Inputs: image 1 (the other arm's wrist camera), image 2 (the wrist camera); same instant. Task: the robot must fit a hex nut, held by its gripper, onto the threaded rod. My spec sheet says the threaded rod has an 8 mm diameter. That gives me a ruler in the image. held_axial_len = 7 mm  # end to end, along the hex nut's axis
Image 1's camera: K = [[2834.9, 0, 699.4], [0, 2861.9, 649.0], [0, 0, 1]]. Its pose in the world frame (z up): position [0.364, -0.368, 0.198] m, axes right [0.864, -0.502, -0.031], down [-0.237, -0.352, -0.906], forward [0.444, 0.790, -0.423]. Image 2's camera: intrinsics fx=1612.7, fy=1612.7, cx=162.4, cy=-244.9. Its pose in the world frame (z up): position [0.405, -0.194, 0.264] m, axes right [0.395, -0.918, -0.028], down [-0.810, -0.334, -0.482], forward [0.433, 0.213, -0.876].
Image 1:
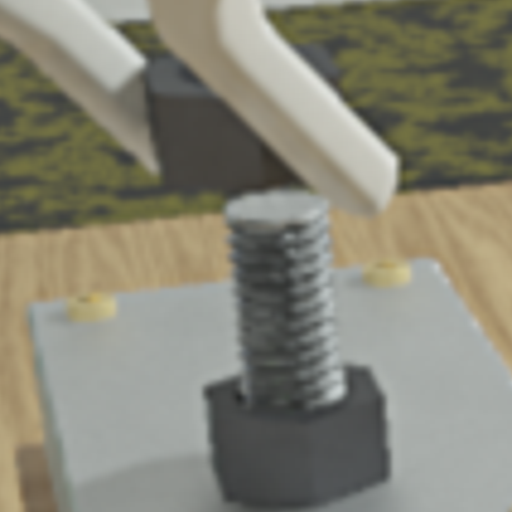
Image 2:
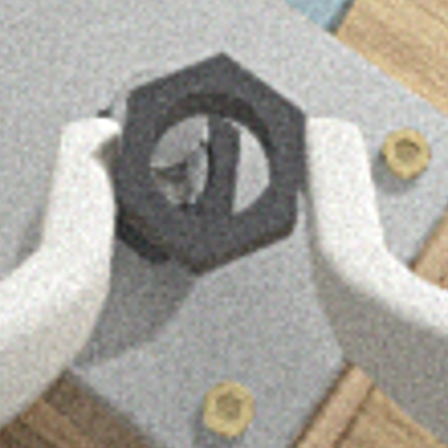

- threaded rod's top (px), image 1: (275, 205)
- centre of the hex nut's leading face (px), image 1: (249, 164)
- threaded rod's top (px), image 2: (157, 116)
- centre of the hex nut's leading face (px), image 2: (208, 175)
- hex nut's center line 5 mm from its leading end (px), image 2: (210, 159)
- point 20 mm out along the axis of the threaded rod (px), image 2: (148, 31)
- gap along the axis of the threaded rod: 5 mm
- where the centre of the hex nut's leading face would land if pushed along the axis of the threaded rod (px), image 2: (209, 191)
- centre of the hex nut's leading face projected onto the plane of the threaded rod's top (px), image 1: (256, 234)
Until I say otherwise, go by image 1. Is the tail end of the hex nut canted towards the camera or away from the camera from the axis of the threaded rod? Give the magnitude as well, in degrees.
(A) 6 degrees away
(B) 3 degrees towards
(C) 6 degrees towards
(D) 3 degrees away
B
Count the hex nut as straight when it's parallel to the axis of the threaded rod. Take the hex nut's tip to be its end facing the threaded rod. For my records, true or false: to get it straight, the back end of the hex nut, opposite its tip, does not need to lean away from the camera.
False
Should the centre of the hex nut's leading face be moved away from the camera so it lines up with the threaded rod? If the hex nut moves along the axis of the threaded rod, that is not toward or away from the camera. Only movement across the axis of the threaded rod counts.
yes
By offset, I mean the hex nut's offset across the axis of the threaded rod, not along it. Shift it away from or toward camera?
Away
